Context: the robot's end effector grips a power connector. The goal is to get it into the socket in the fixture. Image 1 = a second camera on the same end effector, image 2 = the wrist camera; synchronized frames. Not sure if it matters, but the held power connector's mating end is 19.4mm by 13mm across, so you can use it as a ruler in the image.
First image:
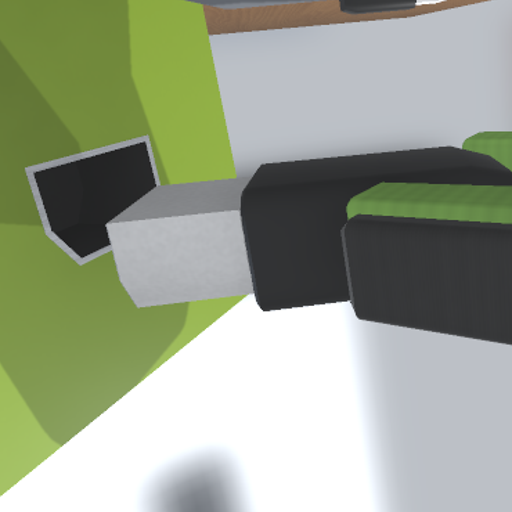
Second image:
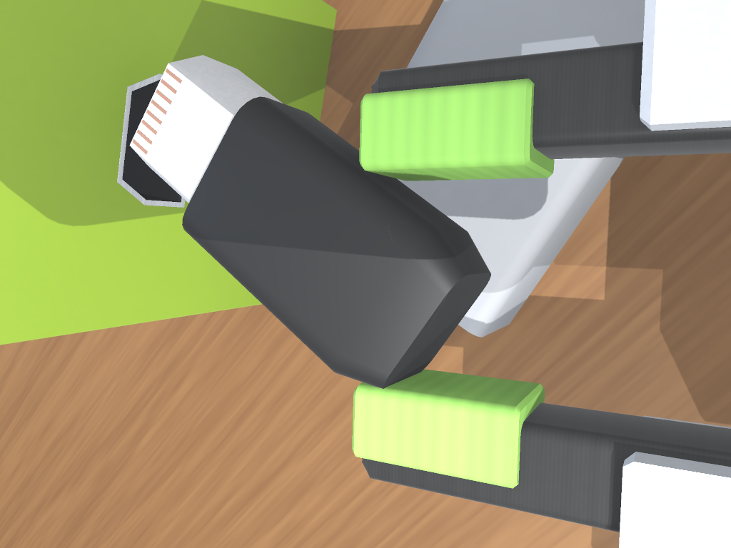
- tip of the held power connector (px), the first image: (143,245)
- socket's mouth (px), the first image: (107,198)
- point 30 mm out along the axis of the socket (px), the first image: (277,198)
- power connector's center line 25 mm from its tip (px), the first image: (318,226)
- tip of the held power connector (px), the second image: (180,113)
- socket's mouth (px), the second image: (159,141)
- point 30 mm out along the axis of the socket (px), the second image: (304,165)
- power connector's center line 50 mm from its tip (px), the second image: (420,314)
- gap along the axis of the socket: 10 mm
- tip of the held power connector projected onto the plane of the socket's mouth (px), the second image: (136,107)
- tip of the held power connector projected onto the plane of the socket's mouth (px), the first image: (91,244)
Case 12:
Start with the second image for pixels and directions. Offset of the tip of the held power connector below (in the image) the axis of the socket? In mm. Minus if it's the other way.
-5
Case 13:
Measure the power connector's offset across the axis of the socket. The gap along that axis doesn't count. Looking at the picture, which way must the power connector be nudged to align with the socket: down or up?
Down
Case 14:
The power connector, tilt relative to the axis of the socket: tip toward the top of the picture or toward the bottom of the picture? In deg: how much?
up, 25 degrees
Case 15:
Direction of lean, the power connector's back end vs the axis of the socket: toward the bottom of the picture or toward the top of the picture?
down
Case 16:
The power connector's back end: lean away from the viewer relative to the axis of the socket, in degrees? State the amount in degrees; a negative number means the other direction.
-3
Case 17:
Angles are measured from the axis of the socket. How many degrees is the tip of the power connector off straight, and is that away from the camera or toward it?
3°, away from the camera
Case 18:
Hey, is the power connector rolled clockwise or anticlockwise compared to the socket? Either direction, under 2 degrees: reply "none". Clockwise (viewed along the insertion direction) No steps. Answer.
none
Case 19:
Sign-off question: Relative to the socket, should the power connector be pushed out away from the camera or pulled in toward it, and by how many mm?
Out away from the camera, 5 mm
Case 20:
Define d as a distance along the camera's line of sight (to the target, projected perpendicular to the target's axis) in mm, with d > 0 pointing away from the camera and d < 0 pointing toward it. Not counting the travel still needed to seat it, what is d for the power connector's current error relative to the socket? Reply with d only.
-5
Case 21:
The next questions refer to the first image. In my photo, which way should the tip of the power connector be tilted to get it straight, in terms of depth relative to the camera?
Away from the camera
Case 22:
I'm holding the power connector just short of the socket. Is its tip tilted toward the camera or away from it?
Toward the camera.
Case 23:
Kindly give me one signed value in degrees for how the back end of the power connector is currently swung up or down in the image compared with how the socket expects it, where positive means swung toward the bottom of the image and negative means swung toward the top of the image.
-7°
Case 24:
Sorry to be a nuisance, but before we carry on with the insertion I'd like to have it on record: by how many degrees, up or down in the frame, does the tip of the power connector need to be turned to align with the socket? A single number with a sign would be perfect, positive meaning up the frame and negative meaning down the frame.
+7°
